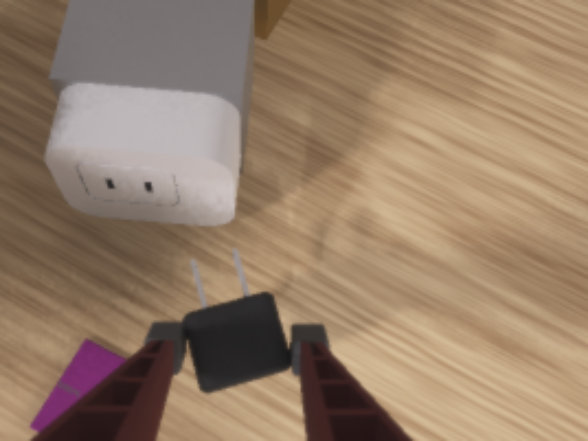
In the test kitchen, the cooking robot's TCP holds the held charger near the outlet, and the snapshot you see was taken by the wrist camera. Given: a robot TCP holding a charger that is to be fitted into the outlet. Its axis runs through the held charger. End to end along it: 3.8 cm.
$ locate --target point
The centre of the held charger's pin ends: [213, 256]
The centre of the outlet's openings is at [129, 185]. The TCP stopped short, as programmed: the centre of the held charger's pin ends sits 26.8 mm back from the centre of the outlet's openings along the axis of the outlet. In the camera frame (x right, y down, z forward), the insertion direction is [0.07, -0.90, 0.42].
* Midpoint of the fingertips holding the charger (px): [238, 339]
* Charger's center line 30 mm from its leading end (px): [240, 354]
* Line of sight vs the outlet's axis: 63°
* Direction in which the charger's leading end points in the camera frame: [-0.28, -0.93, 0.23]
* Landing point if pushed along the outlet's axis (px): [223, 178]

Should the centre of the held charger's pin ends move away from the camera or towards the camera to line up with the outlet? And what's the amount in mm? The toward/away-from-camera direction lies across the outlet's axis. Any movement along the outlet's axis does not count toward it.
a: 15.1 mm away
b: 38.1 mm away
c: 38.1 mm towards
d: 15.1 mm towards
a

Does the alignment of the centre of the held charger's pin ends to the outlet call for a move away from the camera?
Yes

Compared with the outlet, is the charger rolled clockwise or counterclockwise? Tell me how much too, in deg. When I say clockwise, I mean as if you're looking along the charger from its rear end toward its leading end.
0°

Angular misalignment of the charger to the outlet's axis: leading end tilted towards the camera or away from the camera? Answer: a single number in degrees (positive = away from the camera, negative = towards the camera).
-7

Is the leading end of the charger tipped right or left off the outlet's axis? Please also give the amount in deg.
Left, 22°

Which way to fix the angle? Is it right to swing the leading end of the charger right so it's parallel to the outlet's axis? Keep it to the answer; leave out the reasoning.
Yes
